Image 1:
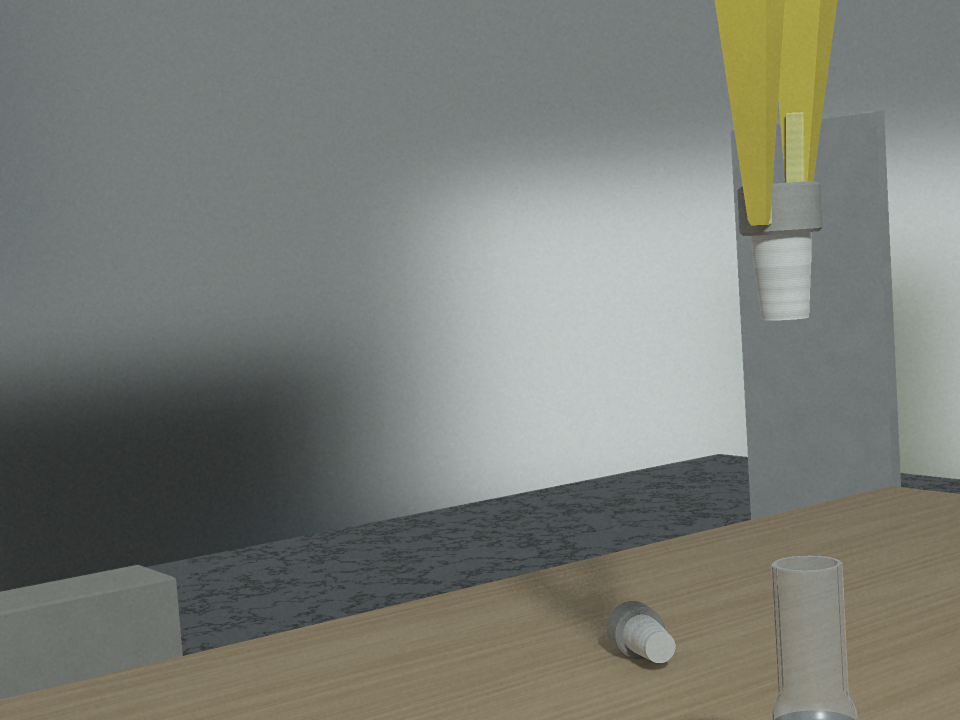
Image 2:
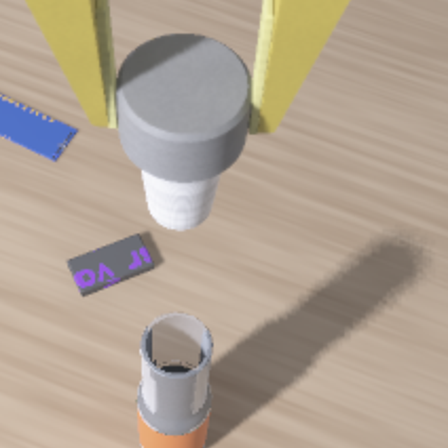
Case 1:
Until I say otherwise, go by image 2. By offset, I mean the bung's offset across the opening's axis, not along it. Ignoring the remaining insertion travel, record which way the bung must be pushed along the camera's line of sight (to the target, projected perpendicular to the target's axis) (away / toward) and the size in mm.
Toward, 3 mm
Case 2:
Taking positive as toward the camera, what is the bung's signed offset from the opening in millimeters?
-3 mm
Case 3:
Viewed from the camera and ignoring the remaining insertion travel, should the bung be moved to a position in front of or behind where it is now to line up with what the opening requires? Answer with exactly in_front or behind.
in_front
